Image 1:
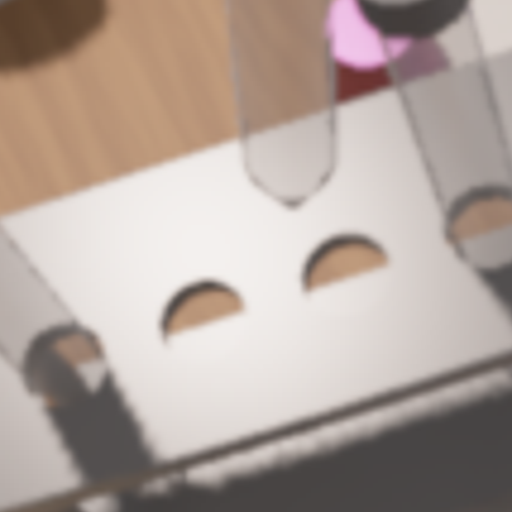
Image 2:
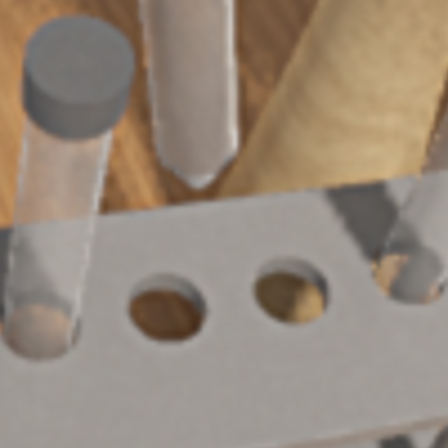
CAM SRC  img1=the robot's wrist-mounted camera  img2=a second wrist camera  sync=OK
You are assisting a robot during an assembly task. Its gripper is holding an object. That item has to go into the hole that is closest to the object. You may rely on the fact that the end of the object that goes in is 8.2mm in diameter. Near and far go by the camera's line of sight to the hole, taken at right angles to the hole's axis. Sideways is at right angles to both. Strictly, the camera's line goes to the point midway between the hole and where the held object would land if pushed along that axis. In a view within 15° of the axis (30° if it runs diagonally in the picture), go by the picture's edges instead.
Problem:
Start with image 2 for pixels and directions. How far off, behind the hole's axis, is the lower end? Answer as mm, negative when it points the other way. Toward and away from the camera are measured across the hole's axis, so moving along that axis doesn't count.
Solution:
3.0

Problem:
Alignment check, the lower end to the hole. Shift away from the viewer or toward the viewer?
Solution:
Toward

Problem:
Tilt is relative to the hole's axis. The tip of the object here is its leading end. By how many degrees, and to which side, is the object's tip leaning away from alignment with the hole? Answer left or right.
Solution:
10 degrees, right

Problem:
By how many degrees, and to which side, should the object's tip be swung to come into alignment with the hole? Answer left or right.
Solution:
10 degrees, left

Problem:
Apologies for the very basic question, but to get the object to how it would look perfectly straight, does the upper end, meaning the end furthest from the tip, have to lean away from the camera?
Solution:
Yes
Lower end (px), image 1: [292, 200]
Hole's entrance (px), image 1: [345, 273]
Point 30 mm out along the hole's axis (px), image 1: [276, 132]
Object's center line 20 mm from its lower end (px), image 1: [284, 75]
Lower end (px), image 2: [198, 179]
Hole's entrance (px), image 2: [167, 308]
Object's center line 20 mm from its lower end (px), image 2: [191, 73]
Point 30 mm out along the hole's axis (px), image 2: [208, 165]
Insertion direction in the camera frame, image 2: [-0.19, 0.66, 0.73]
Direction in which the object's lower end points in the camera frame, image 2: [0.00, 0.62, 0.79]
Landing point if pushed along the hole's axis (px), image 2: [169, 285]
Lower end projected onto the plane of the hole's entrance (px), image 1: [344, 301]

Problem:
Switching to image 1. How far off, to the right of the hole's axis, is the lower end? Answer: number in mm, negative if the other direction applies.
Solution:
-1.4
